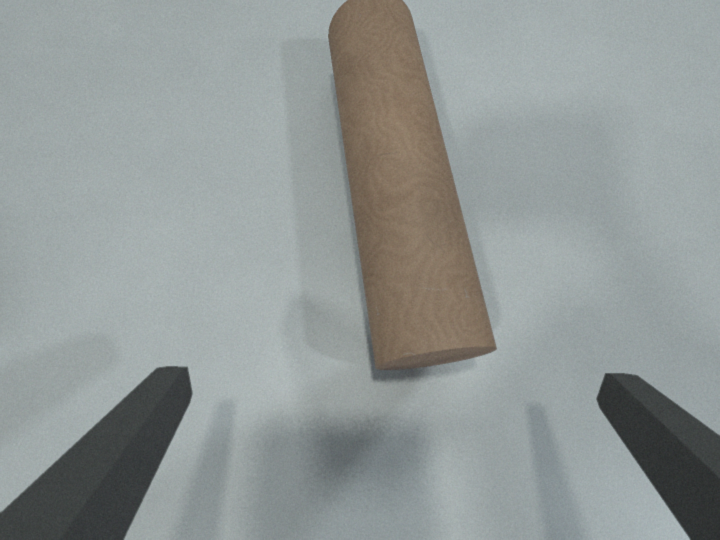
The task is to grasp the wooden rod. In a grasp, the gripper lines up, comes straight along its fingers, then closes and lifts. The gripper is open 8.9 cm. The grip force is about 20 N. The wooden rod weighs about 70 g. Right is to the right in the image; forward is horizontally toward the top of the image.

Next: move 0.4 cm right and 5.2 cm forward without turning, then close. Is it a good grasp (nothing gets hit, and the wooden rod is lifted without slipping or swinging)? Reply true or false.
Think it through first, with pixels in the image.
Open fingertips: (236, 174) and (574, 182)
Their height above the table: 4.2 cm
Way in: clear.
Between the pads: nothing. They close 0.7 cm to the side of it.
Answer: false

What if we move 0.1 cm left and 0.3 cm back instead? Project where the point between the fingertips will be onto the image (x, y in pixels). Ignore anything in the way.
(392, 398)

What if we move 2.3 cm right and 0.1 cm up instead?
(502, 383)

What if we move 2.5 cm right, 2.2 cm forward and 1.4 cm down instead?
(482, 303)

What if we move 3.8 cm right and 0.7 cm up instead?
(590, 380)
